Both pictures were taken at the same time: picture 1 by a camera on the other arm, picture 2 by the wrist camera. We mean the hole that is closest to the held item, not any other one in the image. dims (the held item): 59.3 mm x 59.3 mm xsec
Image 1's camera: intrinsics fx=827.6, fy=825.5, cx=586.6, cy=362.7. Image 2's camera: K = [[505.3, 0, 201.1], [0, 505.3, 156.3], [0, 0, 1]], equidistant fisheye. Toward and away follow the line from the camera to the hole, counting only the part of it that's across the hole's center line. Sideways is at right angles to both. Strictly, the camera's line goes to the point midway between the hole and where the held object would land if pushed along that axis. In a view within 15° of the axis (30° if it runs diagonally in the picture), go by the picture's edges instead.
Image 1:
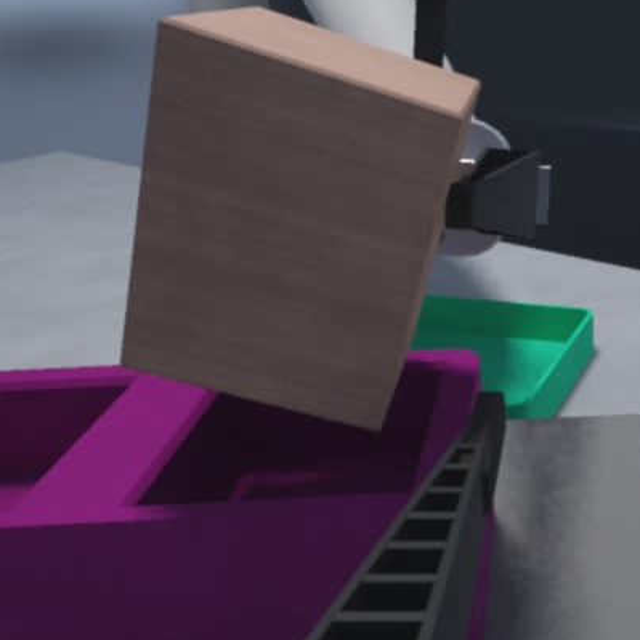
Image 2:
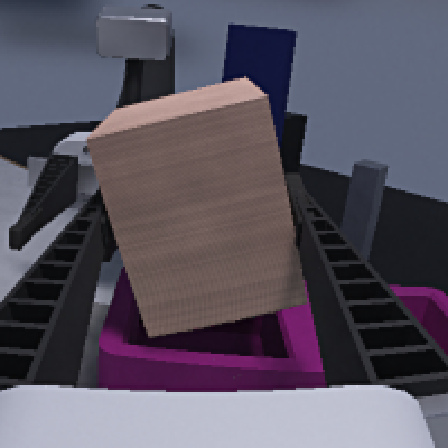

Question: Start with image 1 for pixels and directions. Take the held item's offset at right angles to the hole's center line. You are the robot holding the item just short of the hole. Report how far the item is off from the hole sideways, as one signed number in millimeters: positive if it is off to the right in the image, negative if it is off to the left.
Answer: -0.8 mm

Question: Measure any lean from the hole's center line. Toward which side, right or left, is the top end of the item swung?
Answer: right

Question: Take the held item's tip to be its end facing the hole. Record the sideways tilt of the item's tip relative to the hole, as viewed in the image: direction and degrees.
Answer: Left, 20°

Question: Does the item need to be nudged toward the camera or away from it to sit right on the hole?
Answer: Toward it

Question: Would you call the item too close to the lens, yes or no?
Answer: No

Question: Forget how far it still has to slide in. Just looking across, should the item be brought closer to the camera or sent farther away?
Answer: closer
